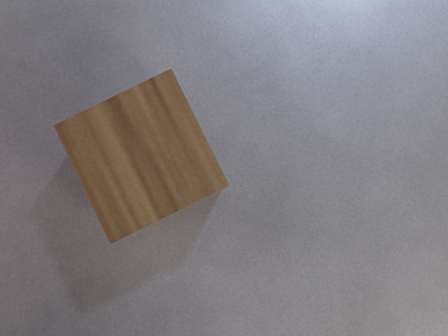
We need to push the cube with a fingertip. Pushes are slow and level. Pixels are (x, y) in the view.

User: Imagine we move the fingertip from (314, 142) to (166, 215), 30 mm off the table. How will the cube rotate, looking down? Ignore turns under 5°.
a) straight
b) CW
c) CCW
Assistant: b
